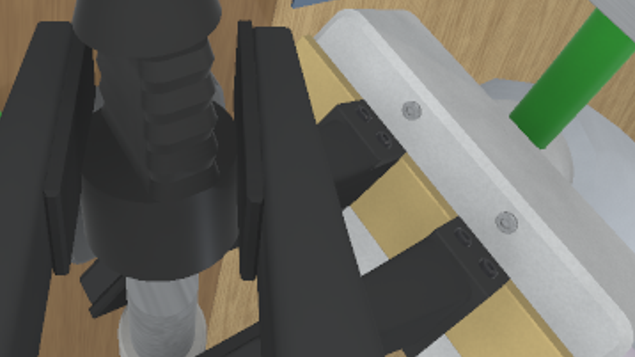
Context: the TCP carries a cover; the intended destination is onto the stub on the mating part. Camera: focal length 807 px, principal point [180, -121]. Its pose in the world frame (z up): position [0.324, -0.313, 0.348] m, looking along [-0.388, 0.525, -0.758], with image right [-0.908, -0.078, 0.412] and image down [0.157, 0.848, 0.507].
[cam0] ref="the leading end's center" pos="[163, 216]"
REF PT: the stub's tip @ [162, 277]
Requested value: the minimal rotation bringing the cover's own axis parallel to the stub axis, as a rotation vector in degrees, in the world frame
[-20, -2, 5]
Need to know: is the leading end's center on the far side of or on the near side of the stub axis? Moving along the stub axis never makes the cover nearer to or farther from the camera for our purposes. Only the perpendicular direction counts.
Far side
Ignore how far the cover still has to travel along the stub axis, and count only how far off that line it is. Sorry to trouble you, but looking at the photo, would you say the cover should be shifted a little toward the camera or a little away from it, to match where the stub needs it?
toward
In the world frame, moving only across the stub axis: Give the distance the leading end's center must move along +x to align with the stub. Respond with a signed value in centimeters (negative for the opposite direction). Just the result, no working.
+0.08
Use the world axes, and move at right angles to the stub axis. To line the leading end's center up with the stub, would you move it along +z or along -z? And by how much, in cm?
0.16 cm +z
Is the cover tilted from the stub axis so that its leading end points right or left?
Right
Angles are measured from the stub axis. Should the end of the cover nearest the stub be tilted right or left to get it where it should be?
left
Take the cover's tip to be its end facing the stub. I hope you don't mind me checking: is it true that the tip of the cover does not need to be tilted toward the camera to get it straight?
Yes
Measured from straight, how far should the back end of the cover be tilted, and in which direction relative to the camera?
20°, toward the camera
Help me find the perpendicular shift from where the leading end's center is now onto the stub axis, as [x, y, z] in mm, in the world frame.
[0.8, 0.3, 1.6]
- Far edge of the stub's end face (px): [162, 240]
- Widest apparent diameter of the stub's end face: 76 px
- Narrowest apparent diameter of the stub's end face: 73 px
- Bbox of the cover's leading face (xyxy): [84, 160, 241, 283]
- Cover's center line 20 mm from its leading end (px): [153, 98]
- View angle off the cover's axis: 45 deg
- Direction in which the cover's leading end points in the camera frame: [0.05, 0.92, 0.39]
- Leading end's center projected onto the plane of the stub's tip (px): [163, 265]
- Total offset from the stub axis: 0.18 cm
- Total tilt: 20 deg
